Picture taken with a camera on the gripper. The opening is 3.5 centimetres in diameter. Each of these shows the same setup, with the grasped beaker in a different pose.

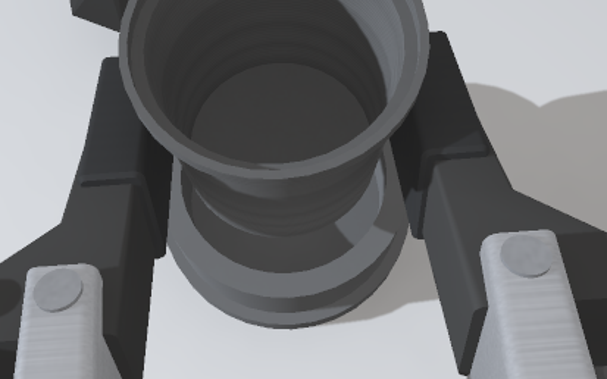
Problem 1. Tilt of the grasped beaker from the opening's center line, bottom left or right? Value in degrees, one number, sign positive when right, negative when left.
0

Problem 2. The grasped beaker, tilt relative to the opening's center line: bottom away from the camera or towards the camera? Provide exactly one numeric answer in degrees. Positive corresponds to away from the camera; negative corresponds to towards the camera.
0

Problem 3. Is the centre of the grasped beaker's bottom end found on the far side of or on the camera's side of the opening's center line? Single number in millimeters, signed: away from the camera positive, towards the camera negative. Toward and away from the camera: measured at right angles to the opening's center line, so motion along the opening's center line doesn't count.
0

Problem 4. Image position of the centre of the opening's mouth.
[282, 171]

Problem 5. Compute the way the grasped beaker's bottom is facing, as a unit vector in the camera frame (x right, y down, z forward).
[0.05, 0.40, 0.91]

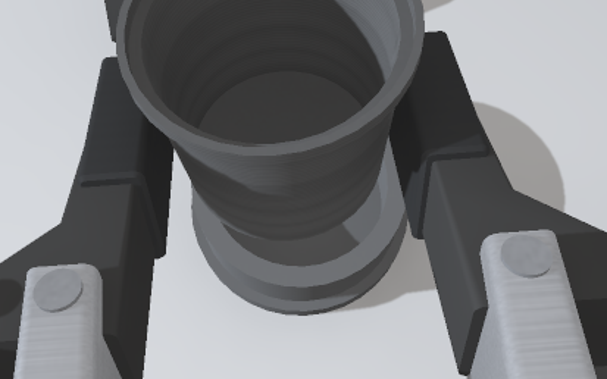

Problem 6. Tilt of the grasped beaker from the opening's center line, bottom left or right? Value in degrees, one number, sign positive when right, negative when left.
2

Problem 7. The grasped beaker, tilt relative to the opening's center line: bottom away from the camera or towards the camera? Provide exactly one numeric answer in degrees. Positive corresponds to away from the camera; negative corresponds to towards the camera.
-5

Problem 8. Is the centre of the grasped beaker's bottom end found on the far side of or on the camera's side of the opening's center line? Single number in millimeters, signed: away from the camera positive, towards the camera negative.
-7

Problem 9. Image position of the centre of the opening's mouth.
[298, 179]

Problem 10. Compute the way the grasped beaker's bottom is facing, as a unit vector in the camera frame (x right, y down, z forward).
[0.08, 0.48, 0.87]

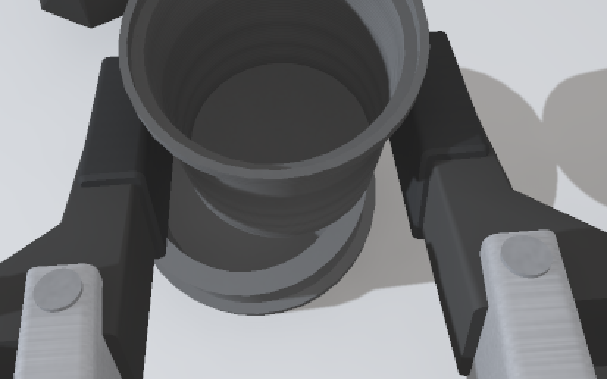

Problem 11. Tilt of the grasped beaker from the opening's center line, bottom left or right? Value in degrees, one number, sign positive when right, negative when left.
-5

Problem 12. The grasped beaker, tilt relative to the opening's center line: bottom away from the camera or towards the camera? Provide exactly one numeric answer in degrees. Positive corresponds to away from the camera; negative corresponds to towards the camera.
-5

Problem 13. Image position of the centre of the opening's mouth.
[244, 170]

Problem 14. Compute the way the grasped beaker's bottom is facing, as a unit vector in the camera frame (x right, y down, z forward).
[0.05, 0.40, 0.91]

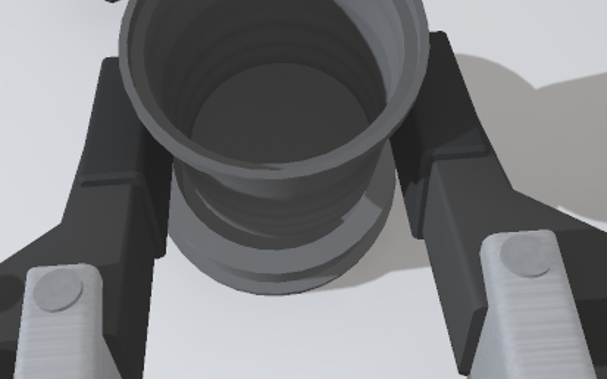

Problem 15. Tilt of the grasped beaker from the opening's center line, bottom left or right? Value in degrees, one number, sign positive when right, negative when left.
2

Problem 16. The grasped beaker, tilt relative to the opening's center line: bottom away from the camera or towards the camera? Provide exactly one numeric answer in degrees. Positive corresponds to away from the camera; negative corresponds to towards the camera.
-6

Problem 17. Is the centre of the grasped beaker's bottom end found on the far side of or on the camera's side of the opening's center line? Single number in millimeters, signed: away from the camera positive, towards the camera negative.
-3

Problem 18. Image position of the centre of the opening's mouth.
[273, 149]

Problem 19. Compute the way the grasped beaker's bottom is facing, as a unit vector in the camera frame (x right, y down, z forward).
[0.05, 0.40, 0.91]

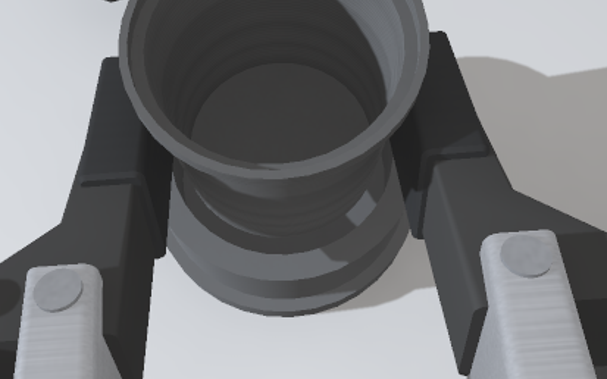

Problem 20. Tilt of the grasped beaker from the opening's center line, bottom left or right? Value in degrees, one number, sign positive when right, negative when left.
0

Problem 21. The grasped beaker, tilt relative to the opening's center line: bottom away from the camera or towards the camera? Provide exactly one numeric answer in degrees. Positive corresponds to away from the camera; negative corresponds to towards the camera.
0

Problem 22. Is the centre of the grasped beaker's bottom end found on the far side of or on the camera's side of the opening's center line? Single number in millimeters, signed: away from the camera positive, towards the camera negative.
0

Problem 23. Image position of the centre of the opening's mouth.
[281, 145]

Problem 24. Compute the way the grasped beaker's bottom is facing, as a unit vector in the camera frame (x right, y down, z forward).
[0.05, 0.40, 0.91]

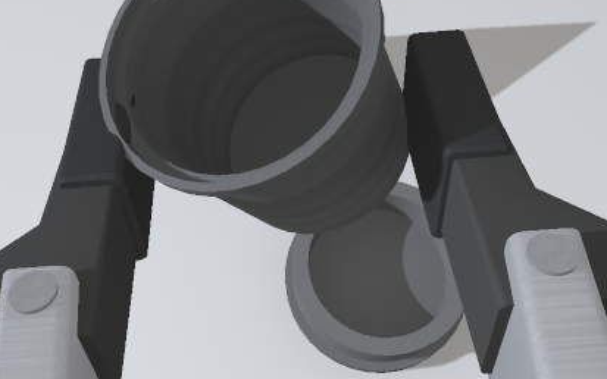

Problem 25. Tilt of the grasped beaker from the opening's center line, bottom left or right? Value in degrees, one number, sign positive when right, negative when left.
19

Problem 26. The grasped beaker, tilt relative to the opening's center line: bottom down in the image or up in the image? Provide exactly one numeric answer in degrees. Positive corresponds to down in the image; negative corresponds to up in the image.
-2

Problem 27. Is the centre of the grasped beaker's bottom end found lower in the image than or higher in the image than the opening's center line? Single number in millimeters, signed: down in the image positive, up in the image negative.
-3

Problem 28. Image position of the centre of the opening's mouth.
[381, 262]

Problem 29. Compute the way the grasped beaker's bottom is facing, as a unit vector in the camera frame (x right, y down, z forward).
[0.37, 0.34, 0.86]

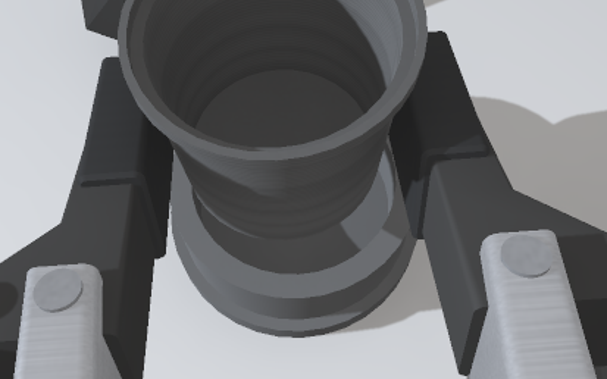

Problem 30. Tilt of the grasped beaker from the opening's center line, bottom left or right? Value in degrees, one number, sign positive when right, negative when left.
0

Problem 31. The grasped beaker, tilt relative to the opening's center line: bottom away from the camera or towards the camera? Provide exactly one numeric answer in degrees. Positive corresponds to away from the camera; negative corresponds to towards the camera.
0

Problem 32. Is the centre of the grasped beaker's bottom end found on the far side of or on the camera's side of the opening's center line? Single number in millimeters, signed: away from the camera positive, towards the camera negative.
-2

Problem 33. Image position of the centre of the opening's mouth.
[292, 175]

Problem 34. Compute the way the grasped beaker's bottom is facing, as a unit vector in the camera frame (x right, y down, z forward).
[0.06, 0.47, 0.88]

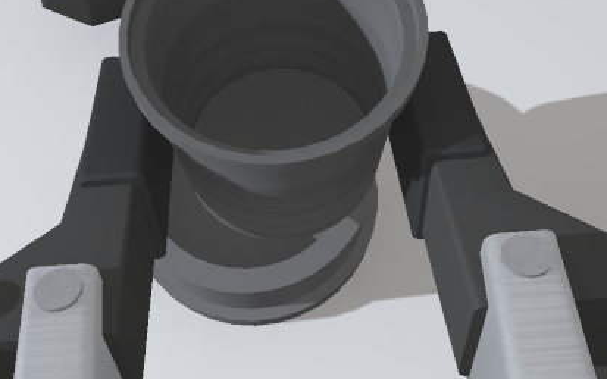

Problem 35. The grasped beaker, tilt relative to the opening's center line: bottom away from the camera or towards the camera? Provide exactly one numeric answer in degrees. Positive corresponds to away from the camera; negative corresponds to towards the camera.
-3

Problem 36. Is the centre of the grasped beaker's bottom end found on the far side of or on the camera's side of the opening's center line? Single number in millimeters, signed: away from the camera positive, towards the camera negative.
-2

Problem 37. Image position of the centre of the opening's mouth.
[245, 166]

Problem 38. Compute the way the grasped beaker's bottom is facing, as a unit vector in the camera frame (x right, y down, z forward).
[0.05, 0.46, 0.89]
